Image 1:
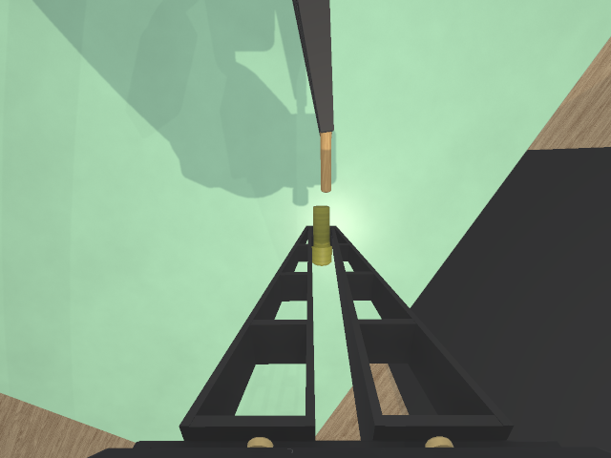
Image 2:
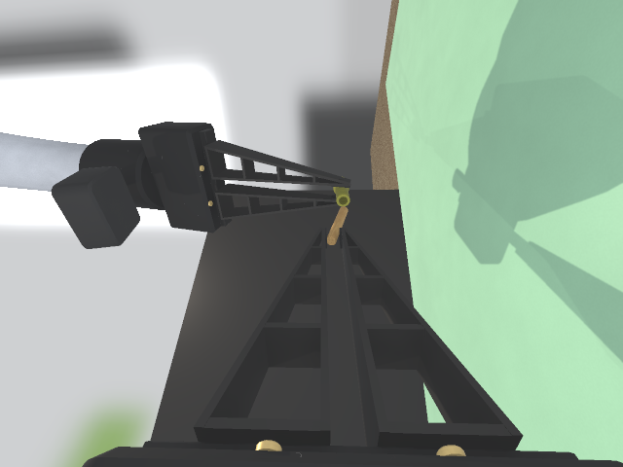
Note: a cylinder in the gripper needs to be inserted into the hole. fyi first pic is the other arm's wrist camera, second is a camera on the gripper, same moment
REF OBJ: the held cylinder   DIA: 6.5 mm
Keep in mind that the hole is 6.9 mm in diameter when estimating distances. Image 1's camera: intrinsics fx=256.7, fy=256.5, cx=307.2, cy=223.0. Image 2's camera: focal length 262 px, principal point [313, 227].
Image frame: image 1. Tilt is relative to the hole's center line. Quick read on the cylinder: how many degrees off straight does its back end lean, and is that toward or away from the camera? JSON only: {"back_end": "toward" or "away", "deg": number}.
{"back_end": "toward", "deg": 14}
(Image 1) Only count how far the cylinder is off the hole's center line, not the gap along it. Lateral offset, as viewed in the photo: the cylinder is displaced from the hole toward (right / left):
Right
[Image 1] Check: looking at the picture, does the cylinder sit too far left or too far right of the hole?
Too far right
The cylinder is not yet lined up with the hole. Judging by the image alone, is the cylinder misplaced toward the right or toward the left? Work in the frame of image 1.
Toward the right
